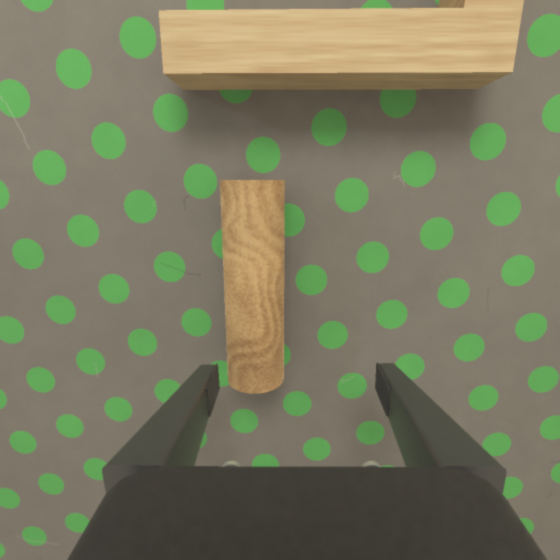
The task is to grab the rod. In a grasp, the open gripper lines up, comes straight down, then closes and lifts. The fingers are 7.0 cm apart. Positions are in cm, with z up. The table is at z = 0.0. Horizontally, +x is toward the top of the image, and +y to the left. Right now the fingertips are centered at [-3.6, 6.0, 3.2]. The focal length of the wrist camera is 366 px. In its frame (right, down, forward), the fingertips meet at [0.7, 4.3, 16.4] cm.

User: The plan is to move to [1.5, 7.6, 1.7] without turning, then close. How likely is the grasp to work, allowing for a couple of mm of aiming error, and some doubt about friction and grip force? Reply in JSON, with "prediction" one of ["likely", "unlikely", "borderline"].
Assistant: {"prediction": "borderline"}

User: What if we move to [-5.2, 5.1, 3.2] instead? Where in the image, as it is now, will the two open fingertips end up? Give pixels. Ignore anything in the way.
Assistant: [238, 408] and [391, 408]

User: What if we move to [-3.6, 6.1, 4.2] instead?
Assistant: [210, 389] and [377, 388]

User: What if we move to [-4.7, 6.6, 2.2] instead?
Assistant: [210, 386] and [356, 385]

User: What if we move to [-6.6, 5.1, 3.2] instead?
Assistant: [240, 434] and [390, 434]

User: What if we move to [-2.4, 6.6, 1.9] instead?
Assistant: [208, 340] and [356, 338]

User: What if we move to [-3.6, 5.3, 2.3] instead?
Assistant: [236, 366] and [385, 366]
